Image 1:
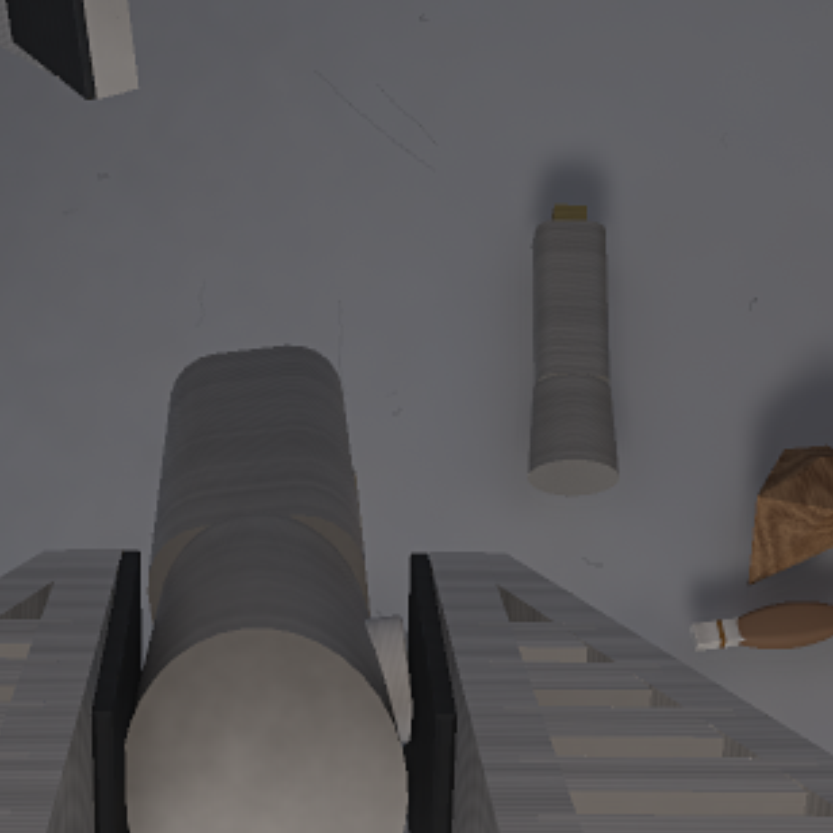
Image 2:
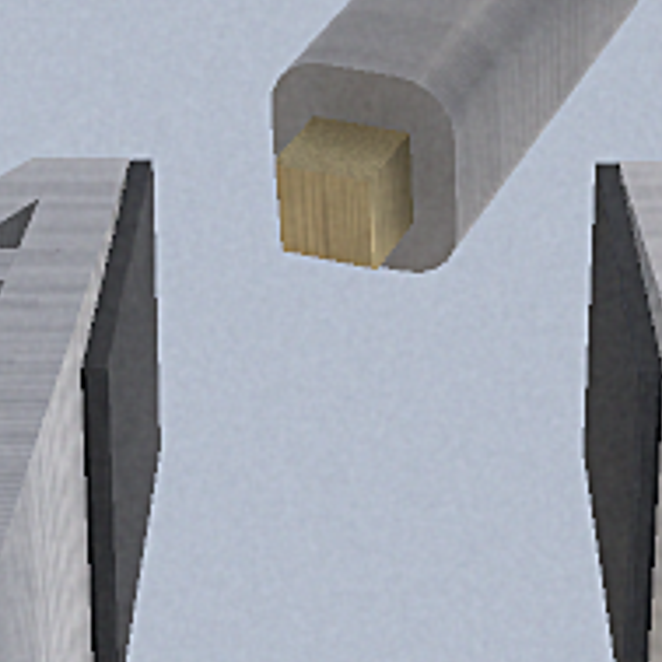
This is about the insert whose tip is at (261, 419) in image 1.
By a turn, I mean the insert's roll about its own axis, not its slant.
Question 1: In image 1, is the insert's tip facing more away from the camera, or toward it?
Away
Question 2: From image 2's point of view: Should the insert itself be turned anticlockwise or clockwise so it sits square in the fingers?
Anticlockwise
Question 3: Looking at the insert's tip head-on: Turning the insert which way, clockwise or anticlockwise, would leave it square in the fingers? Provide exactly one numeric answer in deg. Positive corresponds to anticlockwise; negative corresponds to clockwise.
7
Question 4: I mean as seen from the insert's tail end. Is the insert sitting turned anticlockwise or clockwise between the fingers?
Anticlockwise
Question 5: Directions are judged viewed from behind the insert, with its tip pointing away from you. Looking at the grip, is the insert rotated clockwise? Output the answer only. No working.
No
